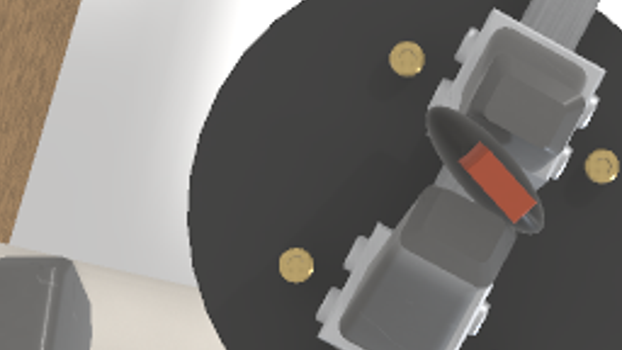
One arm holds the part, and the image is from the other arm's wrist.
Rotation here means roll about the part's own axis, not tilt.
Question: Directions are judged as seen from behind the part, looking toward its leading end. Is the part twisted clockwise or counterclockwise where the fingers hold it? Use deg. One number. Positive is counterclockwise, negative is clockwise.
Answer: +19
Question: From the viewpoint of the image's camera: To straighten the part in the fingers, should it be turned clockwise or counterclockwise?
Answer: counterclockwise
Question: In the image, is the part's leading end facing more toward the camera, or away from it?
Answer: toward
